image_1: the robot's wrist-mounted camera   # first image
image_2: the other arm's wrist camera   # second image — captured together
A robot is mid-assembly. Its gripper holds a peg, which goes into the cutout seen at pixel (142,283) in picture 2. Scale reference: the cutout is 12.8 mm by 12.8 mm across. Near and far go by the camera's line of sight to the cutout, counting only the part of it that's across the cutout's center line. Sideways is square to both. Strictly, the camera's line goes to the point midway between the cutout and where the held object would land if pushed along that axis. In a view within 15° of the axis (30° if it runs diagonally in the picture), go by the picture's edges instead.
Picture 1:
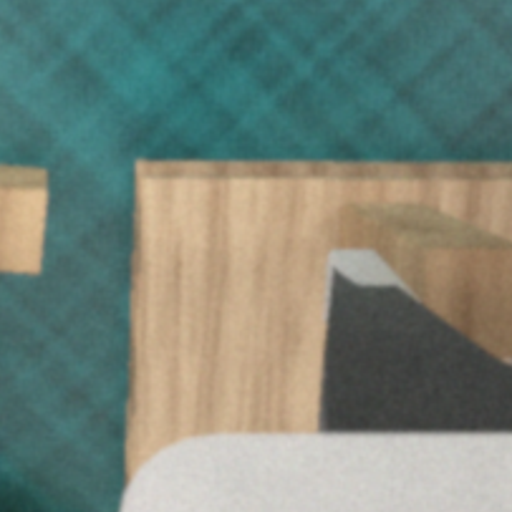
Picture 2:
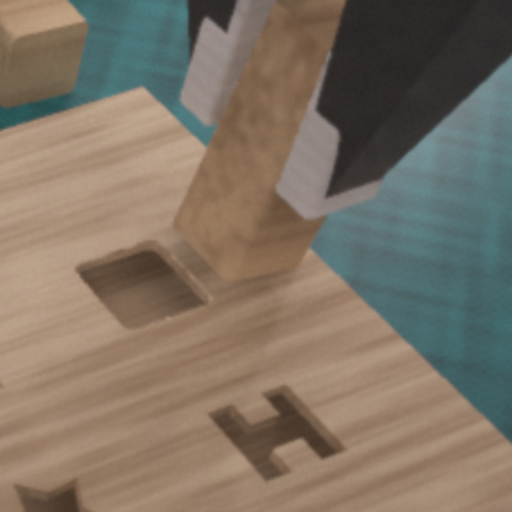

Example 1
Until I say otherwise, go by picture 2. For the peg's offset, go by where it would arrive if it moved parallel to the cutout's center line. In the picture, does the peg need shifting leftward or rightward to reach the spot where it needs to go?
It needs shifting leftward.
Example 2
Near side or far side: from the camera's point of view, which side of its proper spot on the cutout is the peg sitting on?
Far side
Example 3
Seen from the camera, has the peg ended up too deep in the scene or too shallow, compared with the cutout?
Too deep
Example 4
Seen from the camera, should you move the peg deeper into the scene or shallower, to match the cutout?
Shallower
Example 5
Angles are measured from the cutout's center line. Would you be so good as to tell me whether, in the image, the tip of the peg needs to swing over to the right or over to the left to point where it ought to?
It needs to swing 6.0° over to the right.
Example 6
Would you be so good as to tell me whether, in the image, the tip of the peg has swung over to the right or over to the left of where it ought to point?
It has swung 6.0° over to the left.
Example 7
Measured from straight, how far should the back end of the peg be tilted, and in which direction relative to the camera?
6.1°, toward the camera
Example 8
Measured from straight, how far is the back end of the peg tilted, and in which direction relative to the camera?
6.1°, away from the camera
